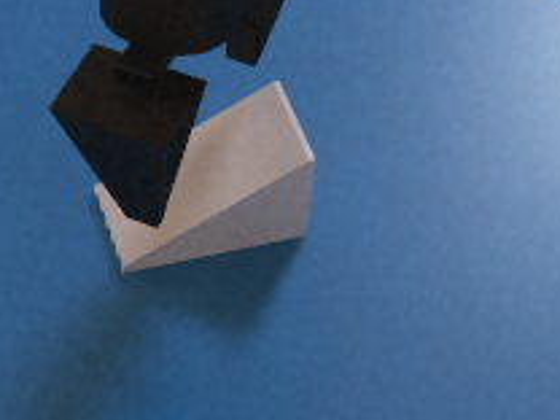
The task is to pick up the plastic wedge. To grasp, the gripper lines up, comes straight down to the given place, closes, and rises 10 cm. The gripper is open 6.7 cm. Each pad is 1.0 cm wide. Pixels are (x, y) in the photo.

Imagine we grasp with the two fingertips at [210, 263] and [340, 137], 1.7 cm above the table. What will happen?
It slips out as the fingers close.
